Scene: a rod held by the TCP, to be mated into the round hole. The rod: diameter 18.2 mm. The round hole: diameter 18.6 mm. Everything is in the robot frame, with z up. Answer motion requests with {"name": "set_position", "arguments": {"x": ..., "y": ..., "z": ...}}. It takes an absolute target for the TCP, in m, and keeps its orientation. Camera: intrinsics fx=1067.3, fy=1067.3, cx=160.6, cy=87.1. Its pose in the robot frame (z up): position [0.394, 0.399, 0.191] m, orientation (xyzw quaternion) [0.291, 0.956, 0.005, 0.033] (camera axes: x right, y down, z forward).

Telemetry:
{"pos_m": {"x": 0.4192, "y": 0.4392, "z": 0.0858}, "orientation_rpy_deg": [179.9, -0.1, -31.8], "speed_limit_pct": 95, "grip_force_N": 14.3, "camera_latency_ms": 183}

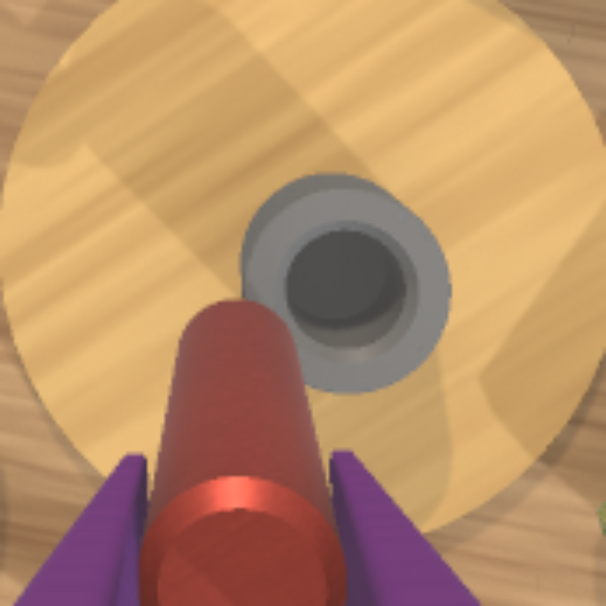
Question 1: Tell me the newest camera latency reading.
183 ms

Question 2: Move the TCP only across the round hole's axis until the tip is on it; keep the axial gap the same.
{"name": "set_position", "arguments": {"x": 0.4000, "y": 0.4407, "z": 0.0858}}
